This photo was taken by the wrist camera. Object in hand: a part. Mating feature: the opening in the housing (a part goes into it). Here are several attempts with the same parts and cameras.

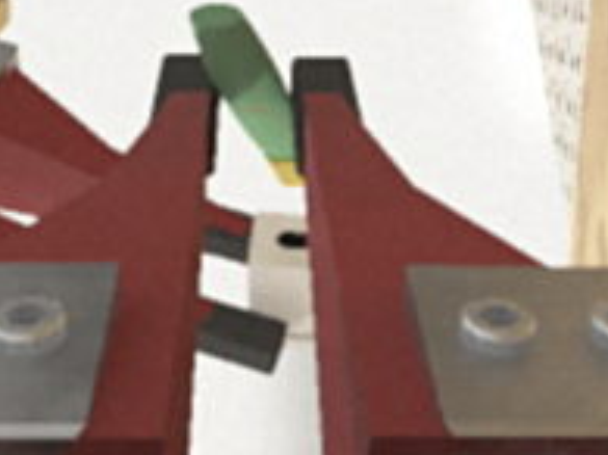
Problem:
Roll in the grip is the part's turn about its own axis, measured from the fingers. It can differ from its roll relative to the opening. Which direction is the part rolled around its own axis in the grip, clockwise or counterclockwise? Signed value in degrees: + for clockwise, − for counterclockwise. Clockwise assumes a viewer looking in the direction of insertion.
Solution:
1
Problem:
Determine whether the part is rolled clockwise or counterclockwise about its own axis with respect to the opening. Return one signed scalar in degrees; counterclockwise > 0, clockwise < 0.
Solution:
3
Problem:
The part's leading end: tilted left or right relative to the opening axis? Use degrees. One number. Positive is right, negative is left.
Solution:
6
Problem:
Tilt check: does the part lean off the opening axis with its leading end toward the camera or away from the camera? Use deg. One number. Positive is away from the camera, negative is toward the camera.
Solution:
34
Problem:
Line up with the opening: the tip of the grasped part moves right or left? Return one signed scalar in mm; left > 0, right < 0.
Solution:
-1

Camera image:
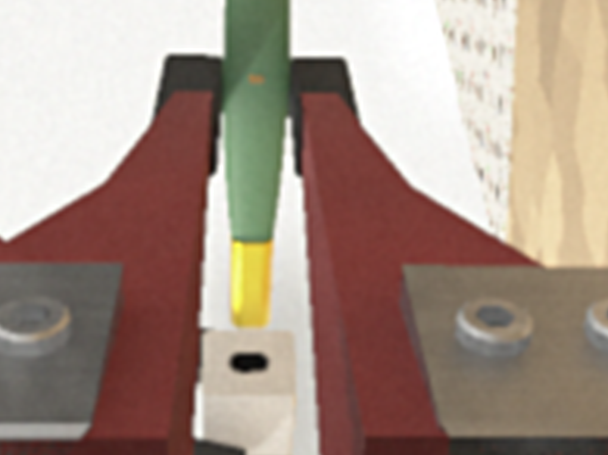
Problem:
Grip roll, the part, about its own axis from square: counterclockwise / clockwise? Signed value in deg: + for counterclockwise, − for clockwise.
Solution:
0
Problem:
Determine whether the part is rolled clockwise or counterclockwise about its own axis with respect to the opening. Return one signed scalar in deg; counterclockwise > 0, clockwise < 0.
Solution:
0
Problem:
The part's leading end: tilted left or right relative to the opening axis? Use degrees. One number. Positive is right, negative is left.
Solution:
0
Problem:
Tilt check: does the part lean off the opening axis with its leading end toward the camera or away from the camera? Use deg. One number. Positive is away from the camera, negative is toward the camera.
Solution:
0
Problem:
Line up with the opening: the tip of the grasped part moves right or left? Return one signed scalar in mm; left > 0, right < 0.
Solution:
0

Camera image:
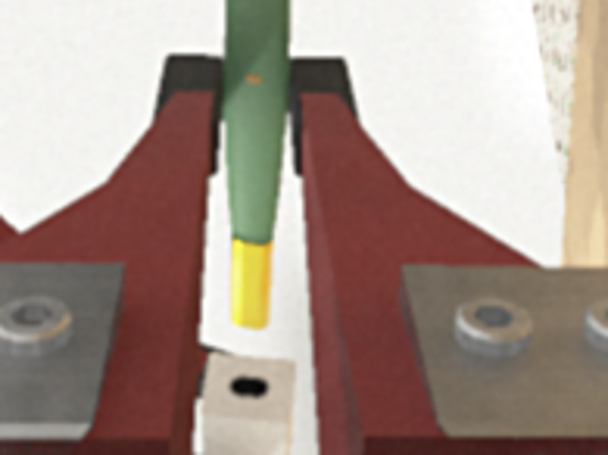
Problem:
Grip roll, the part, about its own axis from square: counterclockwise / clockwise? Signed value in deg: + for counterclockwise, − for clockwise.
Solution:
-13
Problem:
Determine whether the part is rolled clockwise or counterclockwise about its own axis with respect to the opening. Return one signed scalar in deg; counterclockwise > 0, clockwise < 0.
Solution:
-6
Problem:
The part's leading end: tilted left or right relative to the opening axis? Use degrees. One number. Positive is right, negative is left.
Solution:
0
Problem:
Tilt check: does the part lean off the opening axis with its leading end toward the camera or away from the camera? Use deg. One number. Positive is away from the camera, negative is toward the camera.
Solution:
0
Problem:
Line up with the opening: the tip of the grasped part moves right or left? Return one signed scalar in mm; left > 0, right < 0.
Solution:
0
